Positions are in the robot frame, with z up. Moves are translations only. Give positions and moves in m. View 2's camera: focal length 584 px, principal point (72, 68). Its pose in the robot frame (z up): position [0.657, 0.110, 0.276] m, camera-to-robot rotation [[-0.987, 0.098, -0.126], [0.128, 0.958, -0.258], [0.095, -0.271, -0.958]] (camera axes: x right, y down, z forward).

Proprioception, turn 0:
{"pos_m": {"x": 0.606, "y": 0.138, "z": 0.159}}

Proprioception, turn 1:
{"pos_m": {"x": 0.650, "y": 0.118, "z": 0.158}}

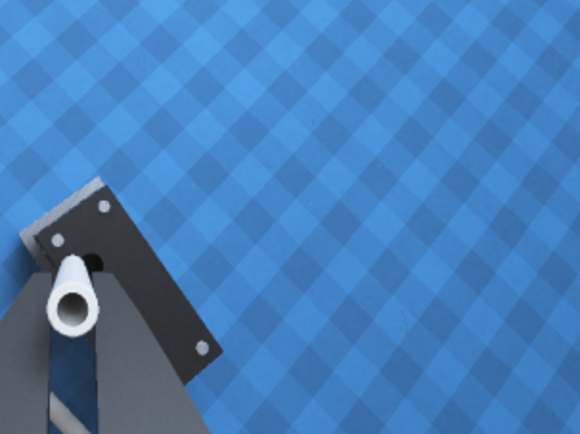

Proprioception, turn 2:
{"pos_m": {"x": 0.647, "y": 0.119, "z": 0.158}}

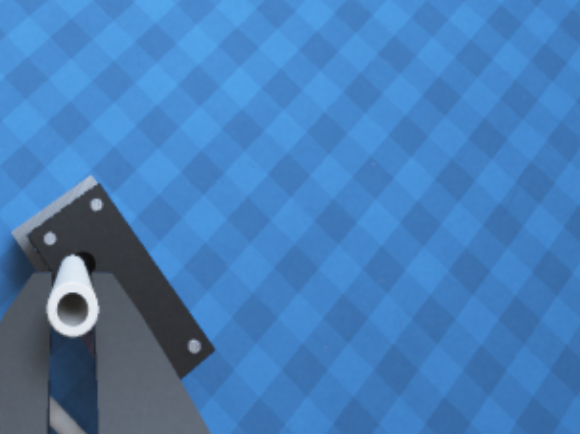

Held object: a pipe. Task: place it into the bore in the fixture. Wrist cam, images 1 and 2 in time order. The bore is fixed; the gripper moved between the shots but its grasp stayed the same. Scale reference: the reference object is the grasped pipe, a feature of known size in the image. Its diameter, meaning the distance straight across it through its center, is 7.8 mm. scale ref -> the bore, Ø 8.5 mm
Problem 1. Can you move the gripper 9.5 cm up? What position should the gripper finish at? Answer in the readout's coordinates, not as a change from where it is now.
{"x": 0.647, "y": 0.119, "z": 0.253}
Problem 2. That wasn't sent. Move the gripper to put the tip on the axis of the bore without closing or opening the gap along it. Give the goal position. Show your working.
Now at {"x": 0.647, "y": 0.119, "z": 0.158}
Move by {"x": -0.005, "y": 0.000, "z": 0.000}
x: 0.647 - 0.005 = 0.642
y: 0.119 + 0.000 = 0.119
z: 0.158 + 0.000 = 0.158
Final answer: {"x": 0.642, "y": 0.119, "z": 0.158}
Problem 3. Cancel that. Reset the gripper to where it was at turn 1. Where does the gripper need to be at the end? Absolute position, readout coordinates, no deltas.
{"x": 0.650, "y": 0.118, "z": 0.158}
